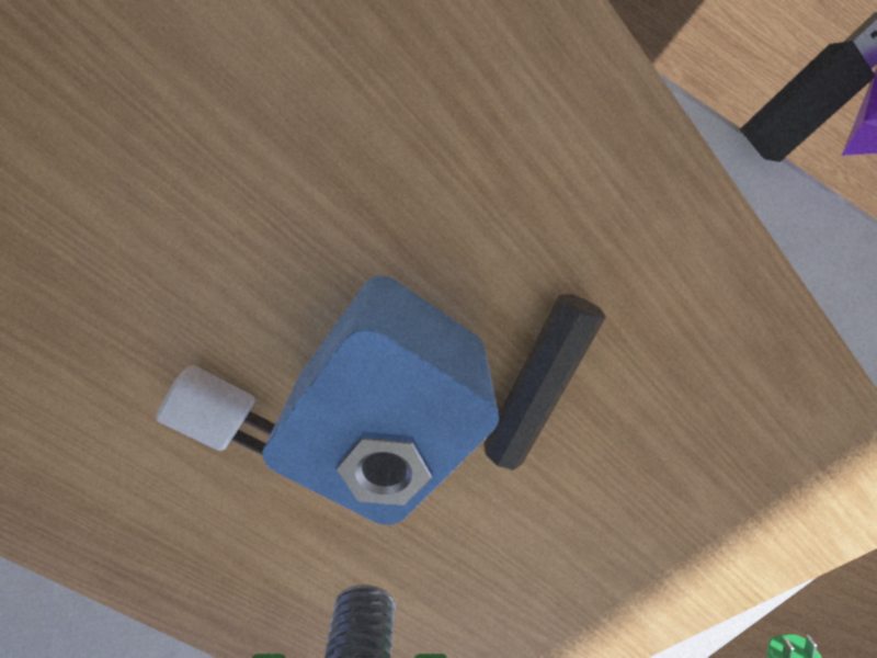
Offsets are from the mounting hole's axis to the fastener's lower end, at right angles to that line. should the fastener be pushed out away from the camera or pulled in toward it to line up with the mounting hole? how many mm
pushed out away from the camera, 2.0 mm
